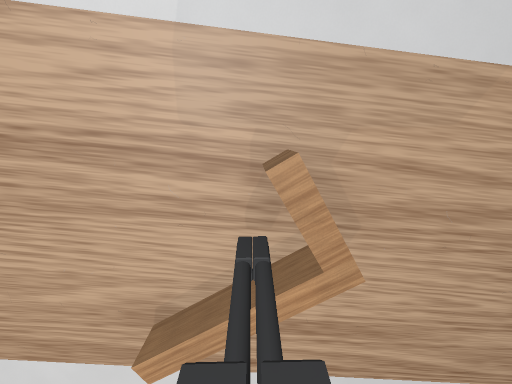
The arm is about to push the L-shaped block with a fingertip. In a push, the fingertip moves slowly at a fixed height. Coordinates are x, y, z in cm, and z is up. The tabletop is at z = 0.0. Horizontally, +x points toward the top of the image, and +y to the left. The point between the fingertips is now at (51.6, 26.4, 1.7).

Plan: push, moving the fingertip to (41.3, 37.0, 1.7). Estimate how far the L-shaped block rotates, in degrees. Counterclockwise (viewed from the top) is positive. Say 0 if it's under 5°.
0

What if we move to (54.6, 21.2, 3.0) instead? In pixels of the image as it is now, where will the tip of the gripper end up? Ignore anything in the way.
(361, 203)

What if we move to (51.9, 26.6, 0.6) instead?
(250, 233)

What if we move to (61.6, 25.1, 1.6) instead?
(280, 44)
